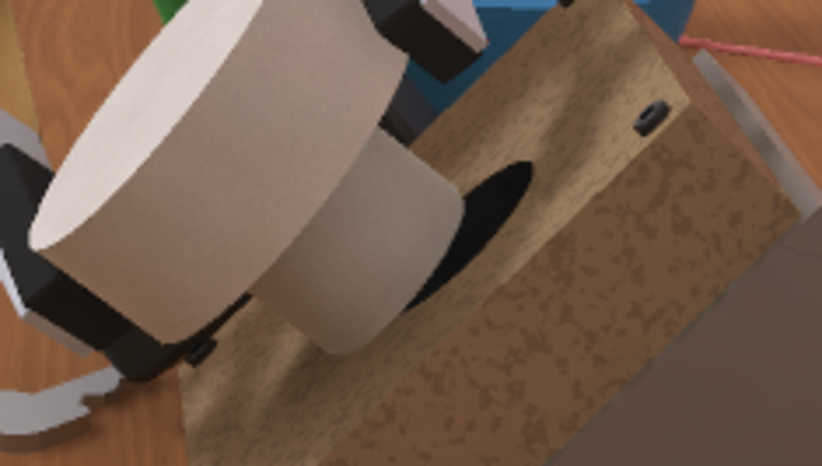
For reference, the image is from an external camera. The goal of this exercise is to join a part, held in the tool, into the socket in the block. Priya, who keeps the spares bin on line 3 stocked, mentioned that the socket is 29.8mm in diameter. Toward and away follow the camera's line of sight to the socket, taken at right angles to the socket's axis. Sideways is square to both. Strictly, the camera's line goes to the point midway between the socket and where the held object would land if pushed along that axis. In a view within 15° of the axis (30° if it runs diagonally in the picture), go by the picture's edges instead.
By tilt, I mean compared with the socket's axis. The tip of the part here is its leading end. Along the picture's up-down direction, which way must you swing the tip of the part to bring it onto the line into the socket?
Downward
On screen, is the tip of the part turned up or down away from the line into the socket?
up
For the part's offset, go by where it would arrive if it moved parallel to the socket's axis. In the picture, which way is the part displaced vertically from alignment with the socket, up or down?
Down
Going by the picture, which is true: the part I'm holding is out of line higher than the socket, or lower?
lower
